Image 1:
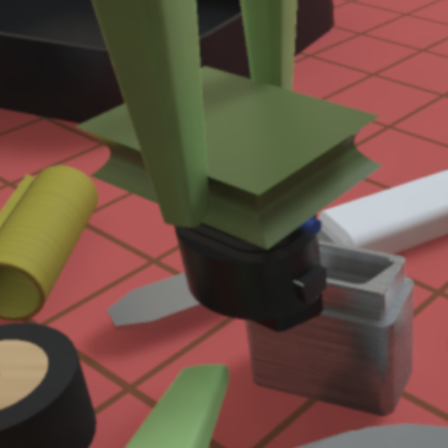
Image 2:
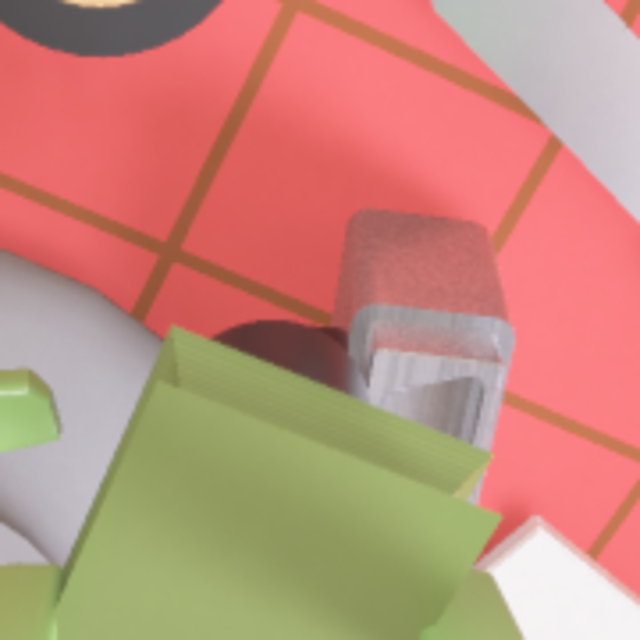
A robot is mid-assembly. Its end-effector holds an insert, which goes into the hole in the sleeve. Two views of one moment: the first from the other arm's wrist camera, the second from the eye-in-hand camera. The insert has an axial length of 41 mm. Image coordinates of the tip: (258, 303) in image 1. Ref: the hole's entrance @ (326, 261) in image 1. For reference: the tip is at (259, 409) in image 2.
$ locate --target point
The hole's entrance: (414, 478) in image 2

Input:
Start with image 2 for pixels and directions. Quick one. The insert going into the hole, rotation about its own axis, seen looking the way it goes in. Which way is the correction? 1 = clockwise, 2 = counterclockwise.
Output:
2
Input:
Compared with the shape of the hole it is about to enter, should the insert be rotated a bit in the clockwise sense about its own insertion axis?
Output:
No
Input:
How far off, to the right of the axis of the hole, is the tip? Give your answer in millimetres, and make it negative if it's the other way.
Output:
-17.3
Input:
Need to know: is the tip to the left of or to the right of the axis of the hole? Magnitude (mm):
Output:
17.3 mm left
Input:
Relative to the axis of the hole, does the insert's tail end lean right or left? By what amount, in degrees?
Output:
1° left
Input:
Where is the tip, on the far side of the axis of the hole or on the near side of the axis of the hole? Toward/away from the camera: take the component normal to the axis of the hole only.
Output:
Near side
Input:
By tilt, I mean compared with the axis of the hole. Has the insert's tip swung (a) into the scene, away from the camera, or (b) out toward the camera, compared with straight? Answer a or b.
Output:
a
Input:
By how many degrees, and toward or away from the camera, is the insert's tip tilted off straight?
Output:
2 degrees, away from the camera.
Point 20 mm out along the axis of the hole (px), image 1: (321, 182)
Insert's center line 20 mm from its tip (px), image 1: (244, 221)
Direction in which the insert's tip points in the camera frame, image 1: [0.03, 0.82, 0.57]
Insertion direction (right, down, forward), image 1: [-0.01, 0.83, 0.56]
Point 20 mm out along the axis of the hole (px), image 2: (424, 585)
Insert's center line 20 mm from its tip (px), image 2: (248, 508)
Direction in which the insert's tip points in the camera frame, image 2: [0.09, -0.45, 0.89]
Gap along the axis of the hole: 0.5 mm
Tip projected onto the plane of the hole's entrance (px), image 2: (259, 407)
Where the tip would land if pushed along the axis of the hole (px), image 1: (258, 304)
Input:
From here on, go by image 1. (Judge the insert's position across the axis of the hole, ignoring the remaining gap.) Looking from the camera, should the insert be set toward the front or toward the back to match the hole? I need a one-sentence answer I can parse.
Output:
It should be set toward the back.
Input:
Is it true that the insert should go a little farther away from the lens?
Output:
Yes
